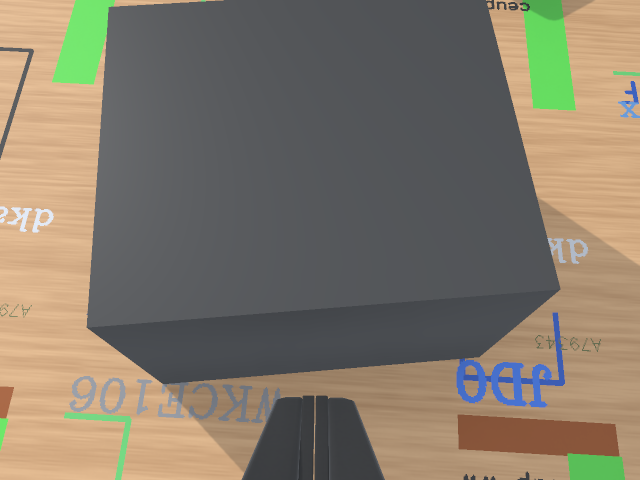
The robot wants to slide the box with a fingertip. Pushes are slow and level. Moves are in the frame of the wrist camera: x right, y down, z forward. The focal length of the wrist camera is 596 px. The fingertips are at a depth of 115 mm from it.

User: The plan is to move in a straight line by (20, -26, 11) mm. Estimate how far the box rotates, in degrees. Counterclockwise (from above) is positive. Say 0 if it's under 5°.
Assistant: 11

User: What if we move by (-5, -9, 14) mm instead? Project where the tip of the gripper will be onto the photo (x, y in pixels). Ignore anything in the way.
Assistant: (290, 350)

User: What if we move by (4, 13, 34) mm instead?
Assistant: (333, 423)
